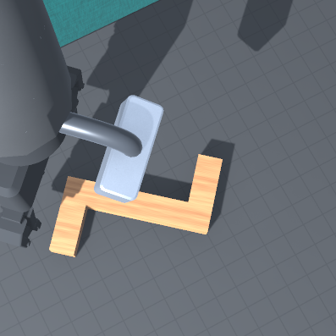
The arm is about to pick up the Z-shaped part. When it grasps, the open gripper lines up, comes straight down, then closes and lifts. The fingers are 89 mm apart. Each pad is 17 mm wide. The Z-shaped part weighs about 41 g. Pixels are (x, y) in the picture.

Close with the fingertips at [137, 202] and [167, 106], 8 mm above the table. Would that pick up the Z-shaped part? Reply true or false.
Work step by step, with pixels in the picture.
Way in: a finger hits the Z-shaped part at [146, 208].
Answer: false
